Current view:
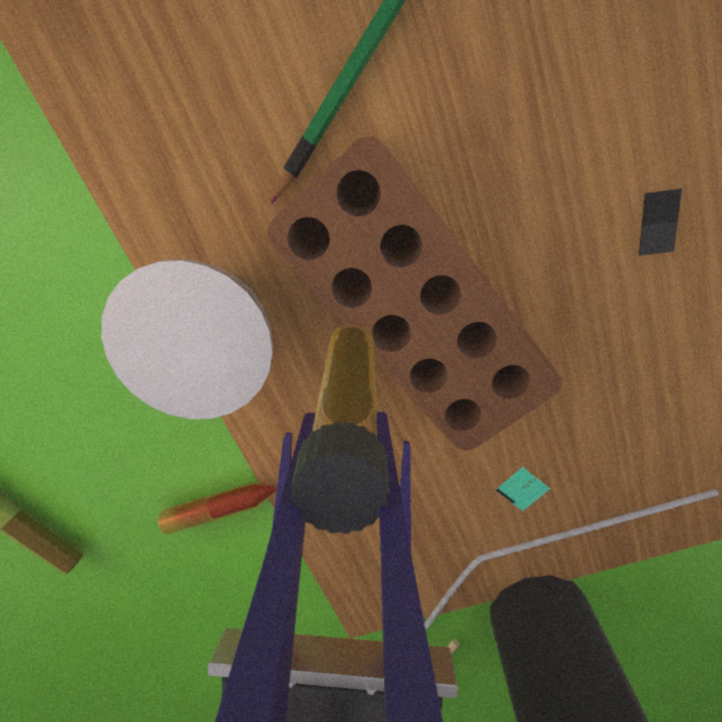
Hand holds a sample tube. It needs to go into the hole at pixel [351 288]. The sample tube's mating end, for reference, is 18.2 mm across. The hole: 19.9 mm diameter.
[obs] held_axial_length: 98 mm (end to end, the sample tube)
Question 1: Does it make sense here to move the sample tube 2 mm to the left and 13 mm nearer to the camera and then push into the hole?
Yes. It's already straight, so go ahead.
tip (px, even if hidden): [351, 343]
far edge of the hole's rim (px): [349, 307]
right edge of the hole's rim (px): [371, 290]
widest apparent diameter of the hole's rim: 41 px
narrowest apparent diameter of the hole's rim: 40 px
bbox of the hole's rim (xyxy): [331, 267, 372, 307]
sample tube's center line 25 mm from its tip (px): [349, 367]
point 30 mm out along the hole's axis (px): [349, 305]
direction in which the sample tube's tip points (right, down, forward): [0.01, -0.39, 0.92]
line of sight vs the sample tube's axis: 21 degrees
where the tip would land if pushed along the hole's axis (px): [353, 314]
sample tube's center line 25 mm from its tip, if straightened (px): [349, 367]
